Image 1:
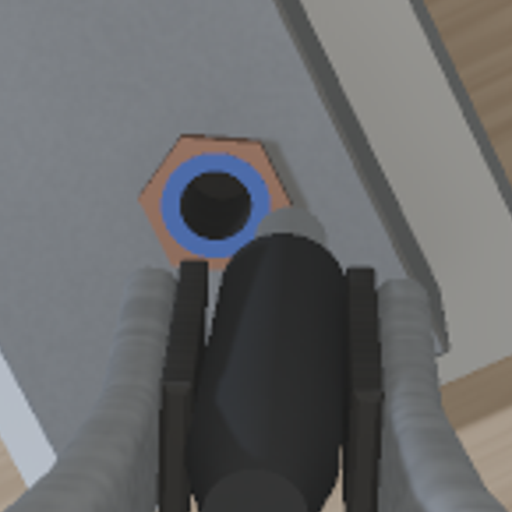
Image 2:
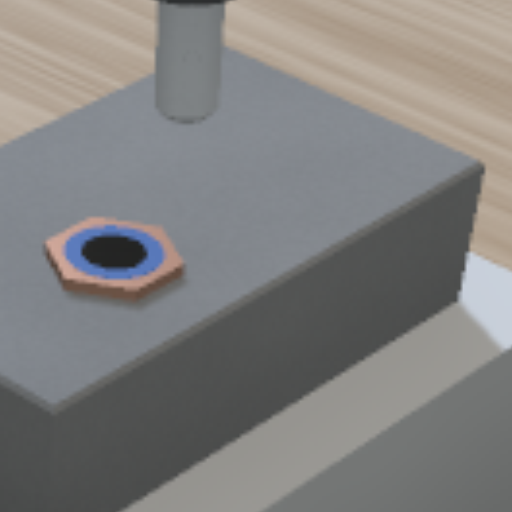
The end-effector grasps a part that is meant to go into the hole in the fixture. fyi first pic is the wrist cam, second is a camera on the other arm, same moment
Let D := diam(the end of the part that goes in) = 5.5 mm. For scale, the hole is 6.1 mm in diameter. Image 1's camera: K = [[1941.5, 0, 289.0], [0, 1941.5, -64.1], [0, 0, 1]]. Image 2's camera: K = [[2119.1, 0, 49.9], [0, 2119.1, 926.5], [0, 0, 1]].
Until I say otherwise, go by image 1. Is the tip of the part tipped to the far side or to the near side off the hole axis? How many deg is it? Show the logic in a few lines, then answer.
If it were straight, the part would be seen about 19° from end-on
It's seen about 21° from end-on
Its tail end leans 21 - 19 = 2° to the far side, so its tip points to the near side
=> 2 degrees to the near side

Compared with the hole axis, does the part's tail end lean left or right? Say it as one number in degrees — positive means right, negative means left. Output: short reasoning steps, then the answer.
Tip at (291, 237)
30 mm back along its center line: (268, 415)
If it were straight, that would be at (285, 402)
The difference has a component of 15.7 px left
At about 16.4 px/mm, that's 15.7 / 16.4 = 1.0 mm
Its tail end leans asin(1.0 / 30) = 2° that way, so its tip points right
=> -2

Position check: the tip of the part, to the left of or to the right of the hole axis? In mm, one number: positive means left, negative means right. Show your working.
Tip at (291, 237), hole at (215, 205)
Gap along the axis ≈ 16.2 mm
Pushed straight in, it lands at (293, 172)
Its miss has a component of 74.0 px right
Scale that way ≈ 11.84 px/mm
Offset = 74.0 / 11.84 = 6.2 mm
=> -6.2

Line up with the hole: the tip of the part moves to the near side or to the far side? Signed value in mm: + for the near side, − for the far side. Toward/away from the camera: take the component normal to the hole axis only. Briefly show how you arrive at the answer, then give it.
Image 1: tip at (291, 237), hole at (215, 205)
Image 2: tip at (186, 113), hole at (114, 252)
Let g be the gap along the axis, d the offset away from image 1's camera, and s the offset to the right in image 1
s ≈ 6.3 mm
In image 1 it looks 1.5 mm out along the axis: 0.32 g + 0.95 d - 0.06 s = 1.5
In image 2 it looks 11.6 mm out along the axis: 0.87 g - 0.16 d - 0.47 s = 11.6
Solving: g = 16.1 mm, d = -3.4 mm
=> -3.4

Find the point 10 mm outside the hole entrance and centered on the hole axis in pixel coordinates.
(209, 245)

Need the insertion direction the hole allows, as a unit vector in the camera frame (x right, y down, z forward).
[0.01, -0.18, 0.98]

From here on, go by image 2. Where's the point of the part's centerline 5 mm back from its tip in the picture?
(188, 55)

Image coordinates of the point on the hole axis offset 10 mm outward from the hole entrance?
(120, 150)

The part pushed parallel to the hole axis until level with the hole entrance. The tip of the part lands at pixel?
(171, 283)

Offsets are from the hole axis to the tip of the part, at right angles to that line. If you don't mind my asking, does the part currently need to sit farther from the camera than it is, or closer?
farther

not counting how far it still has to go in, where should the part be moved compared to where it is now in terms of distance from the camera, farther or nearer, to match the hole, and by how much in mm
farther, 4.7 mm

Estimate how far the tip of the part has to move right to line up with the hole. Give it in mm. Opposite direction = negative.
-5.4

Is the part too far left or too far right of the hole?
right

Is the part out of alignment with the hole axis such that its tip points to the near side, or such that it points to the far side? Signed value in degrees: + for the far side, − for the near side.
-1
